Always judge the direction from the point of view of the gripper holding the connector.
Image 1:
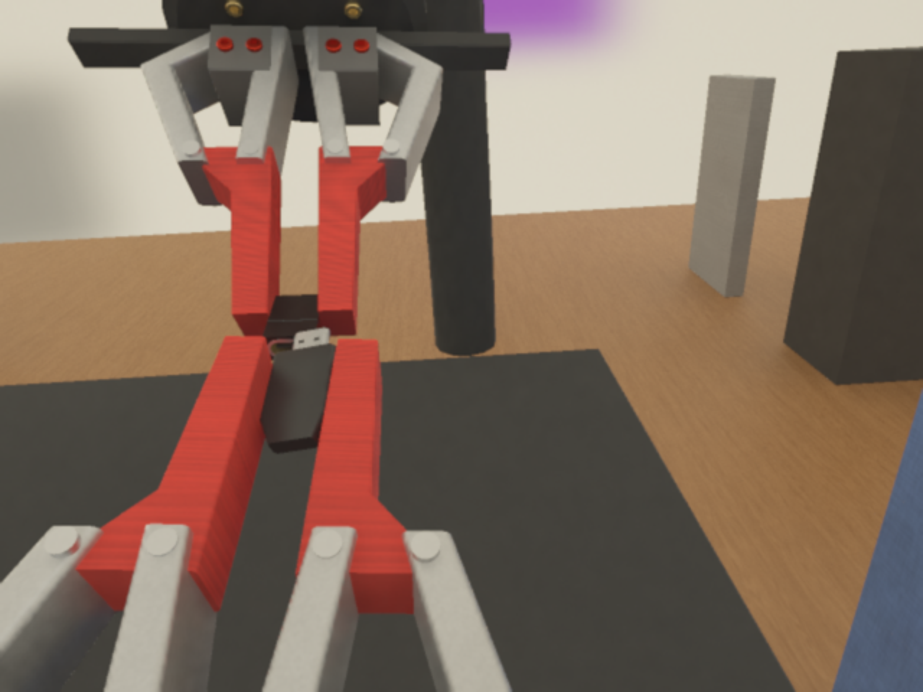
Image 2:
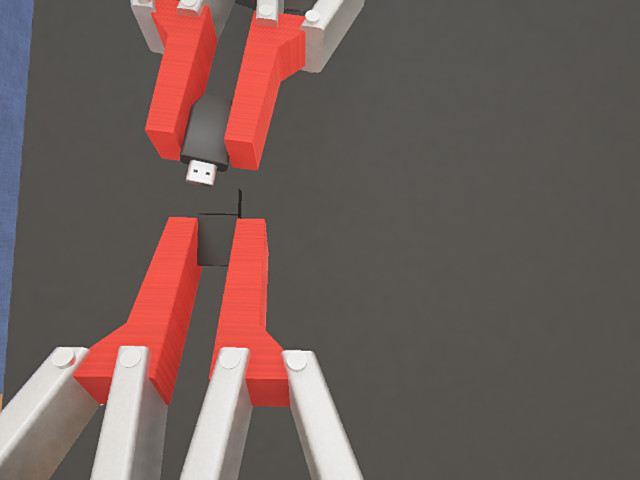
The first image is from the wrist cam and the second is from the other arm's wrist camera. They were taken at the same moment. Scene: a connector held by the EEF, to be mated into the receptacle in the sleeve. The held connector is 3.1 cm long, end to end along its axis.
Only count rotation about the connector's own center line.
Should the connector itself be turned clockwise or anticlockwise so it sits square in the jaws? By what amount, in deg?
Clockwise, 14°
